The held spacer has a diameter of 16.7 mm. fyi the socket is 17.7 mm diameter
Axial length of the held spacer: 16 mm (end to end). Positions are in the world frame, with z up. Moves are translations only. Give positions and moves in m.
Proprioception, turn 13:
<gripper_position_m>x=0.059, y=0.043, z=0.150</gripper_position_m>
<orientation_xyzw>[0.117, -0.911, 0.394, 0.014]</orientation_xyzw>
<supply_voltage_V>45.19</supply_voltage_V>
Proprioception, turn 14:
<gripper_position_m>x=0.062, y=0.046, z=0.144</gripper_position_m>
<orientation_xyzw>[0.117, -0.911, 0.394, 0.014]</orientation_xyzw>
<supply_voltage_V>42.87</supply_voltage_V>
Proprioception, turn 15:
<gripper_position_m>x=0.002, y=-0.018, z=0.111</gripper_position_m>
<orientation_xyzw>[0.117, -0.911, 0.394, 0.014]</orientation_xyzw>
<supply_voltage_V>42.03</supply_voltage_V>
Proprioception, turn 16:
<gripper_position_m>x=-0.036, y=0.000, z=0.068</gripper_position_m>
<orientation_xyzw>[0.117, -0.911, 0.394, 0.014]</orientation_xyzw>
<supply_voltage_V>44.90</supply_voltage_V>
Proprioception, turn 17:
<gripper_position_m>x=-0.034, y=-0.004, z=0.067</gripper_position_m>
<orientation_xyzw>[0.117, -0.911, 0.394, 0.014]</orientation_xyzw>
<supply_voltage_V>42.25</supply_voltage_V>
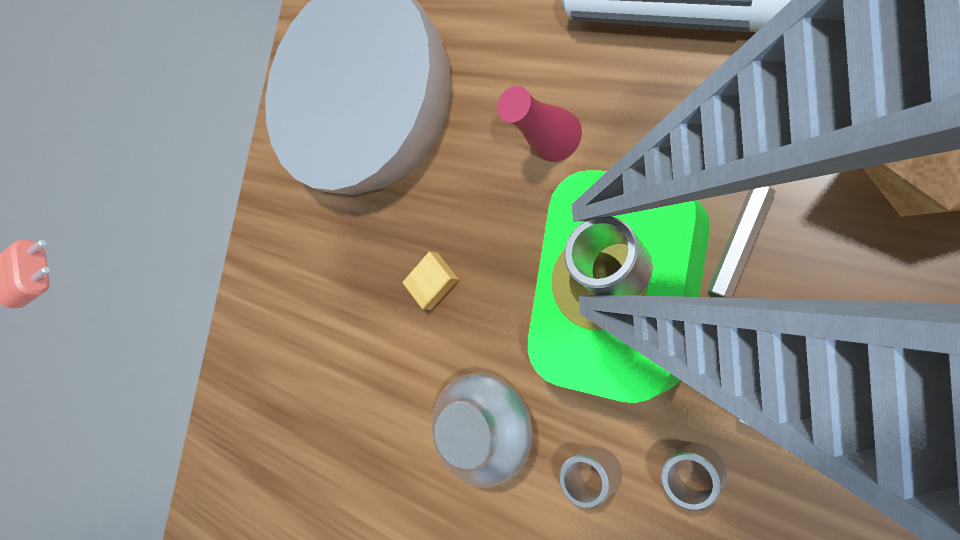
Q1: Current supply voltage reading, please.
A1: 42.25 V

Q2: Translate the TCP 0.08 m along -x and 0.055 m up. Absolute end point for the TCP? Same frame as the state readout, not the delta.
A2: x=-0.114, y=-0.004, z=0.122
